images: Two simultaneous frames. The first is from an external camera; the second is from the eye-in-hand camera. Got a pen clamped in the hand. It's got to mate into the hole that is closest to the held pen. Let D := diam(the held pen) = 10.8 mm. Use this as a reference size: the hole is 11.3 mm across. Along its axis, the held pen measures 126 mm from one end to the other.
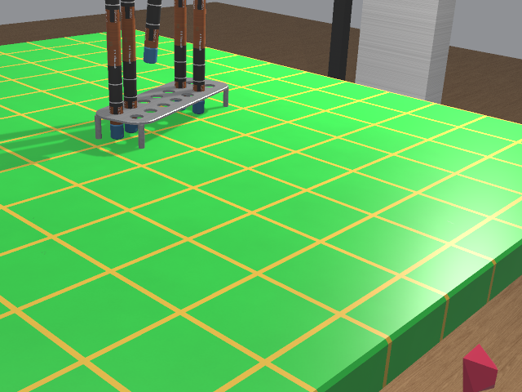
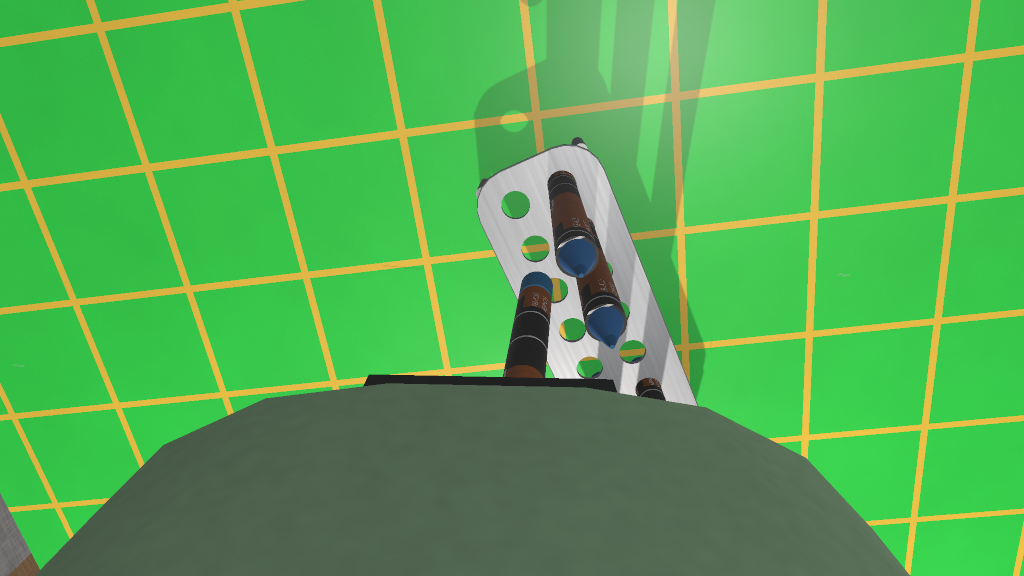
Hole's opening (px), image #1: (150, 110)
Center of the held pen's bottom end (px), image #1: (149, 62)
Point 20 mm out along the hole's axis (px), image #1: (150, 86)
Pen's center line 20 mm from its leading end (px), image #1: (151, 37)
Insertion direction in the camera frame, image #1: [-0.04, 0.92, 0.39]
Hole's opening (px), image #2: (535, 248)
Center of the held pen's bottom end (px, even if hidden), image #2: (537, 284)
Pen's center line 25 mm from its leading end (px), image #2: (532, 318)
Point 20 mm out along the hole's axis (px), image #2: (535, 264)
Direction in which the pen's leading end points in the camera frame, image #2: [0.10, -0.42, 0.90]
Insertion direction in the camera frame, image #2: [0.03, -0.35, 0.93]
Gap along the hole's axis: 0.0398 m
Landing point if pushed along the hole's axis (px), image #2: (536, 250)
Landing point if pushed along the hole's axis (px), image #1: (150, 110)
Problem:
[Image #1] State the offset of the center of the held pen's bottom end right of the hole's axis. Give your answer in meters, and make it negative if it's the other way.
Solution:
0.0002
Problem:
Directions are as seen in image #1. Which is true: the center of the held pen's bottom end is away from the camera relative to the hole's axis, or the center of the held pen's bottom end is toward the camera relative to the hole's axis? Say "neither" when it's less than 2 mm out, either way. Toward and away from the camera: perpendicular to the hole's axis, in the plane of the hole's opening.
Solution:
neither
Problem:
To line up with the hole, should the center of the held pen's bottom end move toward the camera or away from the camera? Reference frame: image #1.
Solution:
Toward
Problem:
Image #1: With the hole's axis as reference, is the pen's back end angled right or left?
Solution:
Right
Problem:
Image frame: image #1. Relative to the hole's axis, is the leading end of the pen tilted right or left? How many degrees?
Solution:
Left, 5 degrees
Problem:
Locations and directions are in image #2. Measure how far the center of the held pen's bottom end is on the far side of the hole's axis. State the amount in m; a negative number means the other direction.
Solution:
0.0006
